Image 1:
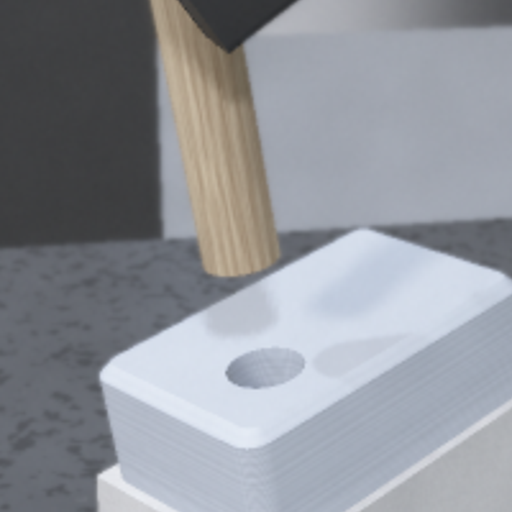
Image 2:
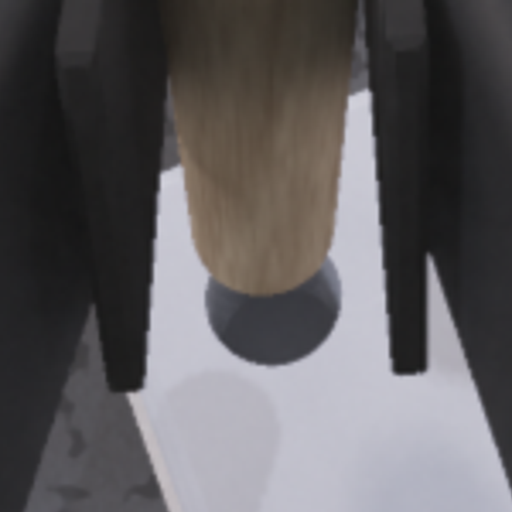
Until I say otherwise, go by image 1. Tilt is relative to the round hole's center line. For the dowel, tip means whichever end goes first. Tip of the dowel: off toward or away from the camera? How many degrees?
Toward, 2°

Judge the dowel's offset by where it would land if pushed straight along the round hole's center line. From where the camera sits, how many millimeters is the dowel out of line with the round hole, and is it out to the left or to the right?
0.8 mm, to the left
